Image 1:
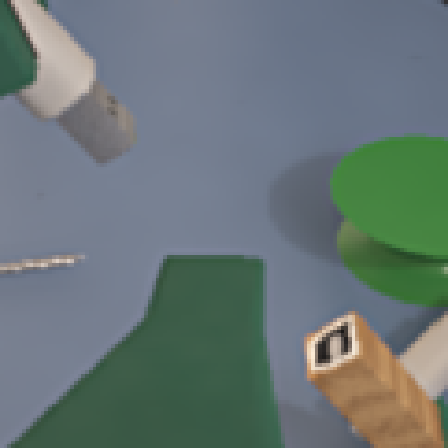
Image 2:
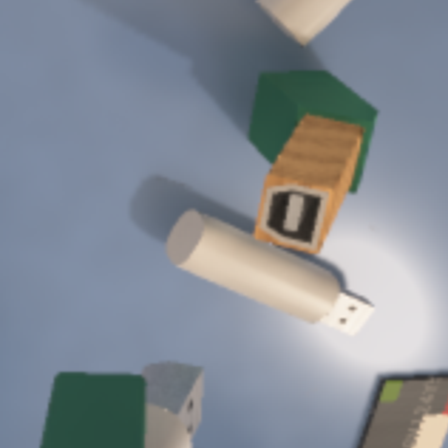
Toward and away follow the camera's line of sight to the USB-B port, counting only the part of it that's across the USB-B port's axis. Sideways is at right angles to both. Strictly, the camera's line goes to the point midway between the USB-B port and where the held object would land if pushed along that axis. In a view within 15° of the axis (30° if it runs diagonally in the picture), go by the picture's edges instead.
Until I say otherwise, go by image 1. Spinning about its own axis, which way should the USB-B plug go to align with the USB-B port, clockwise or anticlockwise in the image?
It should go clockwise.
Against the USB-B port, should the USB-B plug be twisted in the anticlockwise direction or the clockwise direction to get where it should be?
clockwise
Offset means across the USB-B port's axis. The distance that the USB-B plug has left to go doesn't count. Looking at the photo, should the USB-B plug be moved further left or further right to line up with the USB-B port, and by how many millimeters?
Further right, 2.7 mm
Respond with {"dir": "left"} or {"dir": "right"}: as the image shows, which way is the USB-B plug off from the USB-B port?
{"dir": "left"}
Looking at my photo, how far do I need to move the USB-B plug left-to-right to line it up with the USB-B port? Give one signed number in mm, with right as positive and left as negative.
+2.7 mm
